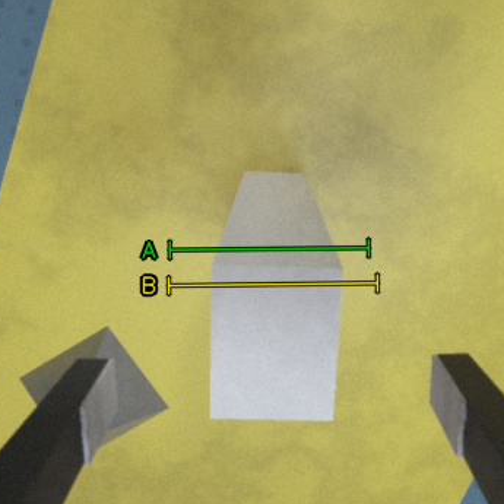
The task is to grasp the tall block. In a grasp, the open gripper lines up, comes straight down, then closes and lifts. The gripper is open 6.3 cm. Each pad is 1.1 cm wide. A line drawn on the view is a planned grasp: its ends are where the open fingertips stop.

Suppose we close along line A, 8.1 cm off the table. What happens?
It's held firmly, and lifts cleanly.
